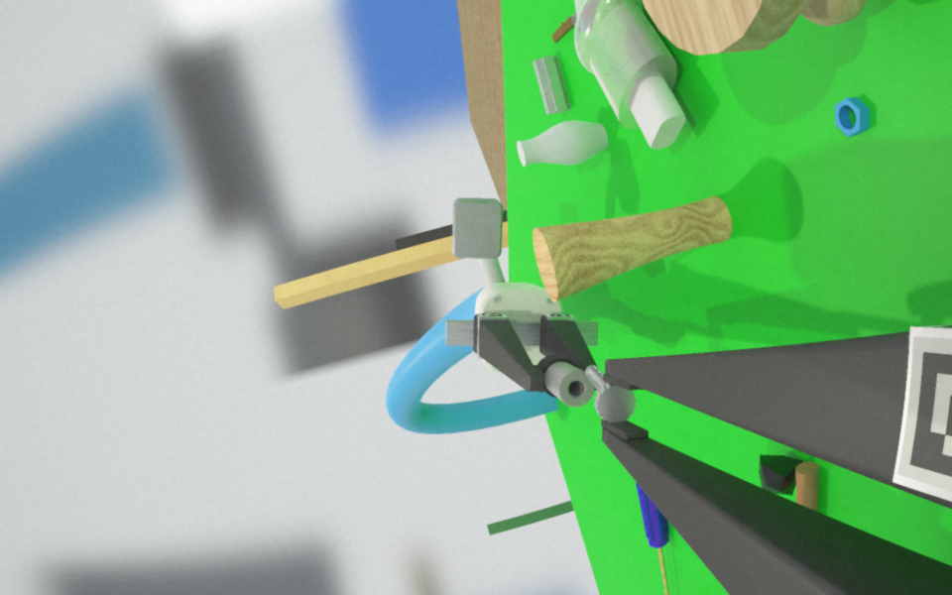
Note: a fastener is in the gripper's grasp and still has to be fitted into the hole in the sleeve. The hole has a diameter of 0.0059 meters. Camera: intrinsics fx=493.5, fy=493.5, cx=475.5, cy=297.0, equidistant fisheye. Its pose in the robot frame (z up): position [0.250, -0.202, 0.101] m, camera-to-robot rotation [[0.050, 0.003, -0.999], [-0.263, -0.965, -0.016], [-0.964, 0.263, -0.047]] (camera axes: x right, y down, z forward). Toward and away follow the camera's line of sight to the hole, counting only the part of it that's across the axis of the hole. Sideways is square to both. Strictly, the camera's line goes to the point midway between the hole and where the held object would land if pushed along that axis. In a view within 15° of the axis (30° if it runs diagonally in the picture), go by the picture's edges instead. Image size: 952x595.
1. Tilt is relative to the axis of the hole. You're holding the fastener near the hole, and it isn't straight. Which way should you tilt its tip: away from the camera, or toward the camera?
toward
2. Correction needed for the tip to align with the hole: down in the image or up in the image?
down
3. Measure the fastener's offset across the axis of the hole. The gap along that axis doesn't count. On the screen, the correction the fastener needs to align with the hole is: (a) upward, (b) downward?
(b) downward
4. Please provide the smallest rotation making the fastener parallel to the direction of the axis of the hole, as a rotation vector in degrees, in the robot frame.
[0, 8, 5]
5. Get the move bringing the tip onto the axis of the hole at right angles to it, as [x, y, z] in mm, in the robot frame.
[0.2, -4.6, 6.8]
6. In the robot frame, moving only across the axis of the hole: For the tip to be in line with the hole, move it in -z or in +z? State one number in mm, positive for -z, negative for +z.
-7
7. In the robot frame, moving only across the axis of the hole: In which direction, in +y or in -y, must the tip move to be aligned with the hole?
-y
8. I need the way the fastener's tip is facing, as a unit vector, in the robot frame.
[-0.99, 0.08, -0.11]
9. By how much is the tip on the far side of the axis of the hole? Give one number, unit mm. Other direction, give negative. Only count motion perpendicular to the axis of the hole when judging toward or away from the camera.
2
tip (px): (592,371)
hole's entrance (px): (577,388)
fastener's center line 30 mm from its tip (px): (611,396)
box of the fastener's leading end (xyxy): [585, 365, 598, 377]
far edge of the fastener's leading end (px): (597,374)
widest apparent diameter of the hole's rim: 16 px
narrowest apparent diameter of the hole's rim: 15 px
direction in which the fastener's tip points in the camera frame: [0.03, -0.11, 0.99]
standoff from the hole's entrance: 0 mm
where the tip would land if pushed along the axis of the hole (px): (591,371)
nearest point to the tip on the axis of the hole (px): (577,389)
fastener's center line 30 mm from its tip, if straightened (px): (621,385)
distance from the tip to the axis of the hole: 8 mm
